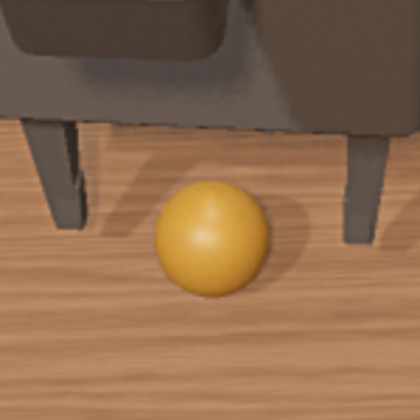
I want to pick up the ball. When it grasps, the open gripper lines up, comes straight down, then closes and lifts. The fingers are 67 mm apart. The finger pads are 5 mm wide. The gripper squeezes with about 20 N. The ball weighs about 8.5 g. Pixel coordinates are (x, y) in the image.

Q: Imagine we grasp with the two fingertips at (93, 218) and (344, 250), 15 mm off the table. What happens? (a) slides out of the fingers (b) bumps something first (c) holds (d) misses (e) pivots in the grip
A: c
